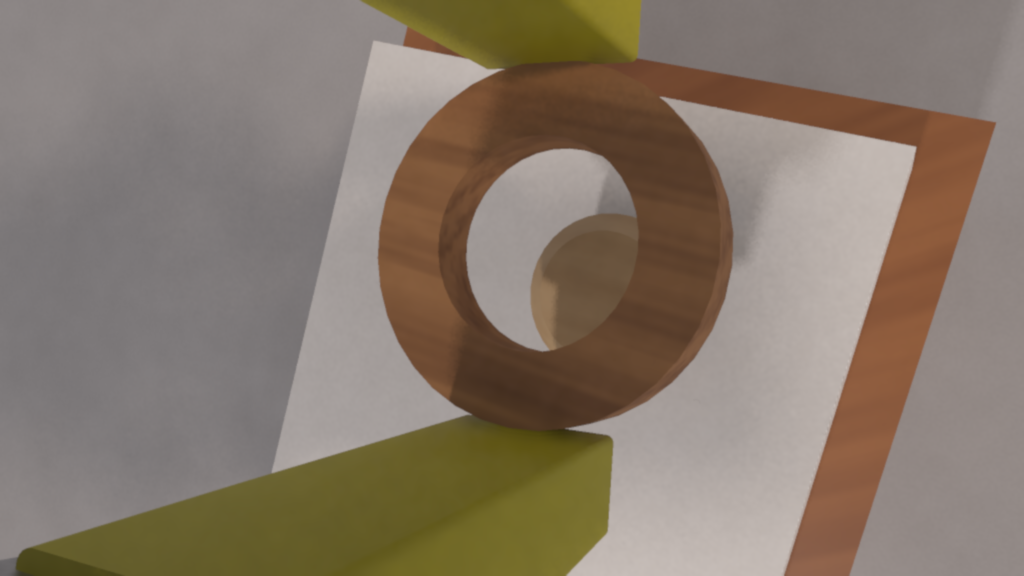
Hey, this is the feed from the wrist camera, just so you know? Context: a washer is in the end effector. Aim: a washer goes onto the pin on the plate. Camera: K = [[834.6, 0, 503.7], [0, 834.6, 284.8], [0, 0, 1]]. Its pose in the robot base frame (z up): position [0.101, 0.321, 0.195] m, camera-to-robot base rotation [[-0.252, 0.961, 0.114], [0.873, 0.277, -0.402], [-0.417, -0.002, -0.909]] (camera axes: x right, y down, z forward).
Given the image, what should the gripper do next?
Swing the washer's tail end 4 degrees toward the bottom of the picture, pivoting on its leading end. Shift the washer 0.0044 m toward the bottom of the picture. Then guide it straight on.
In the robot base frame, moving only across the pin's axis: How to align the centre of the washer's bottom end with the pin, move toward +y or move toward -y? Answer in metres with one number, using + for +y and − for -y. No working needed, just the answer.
+0.0010
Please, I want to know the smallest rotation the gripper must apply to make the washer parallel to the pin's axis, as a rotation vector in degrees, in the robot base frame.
[-3, 4, 0]
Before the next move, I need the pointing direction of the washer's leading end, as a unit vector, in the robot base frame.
[0.07, 0.04, -1.00]
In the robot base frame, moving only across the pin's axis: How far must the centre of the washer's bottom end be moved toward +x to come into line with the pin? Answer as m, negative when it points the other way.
+0.0043
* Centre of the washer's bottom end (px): (556, 249)
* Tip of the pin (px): (601, 296)
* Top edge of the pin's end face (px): (603, 230)
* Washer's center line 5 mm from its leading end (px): (534, 243)
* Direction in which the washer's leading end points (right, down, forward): [0.44, 0.08, 0.90]
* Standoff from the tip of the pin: 0.0139 m
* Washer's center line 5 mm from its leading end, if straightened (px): (535, 247)
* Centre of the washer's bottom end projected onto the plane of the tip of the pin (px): (603, 255)
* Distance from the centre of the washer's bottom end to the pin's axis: 0.0044 m
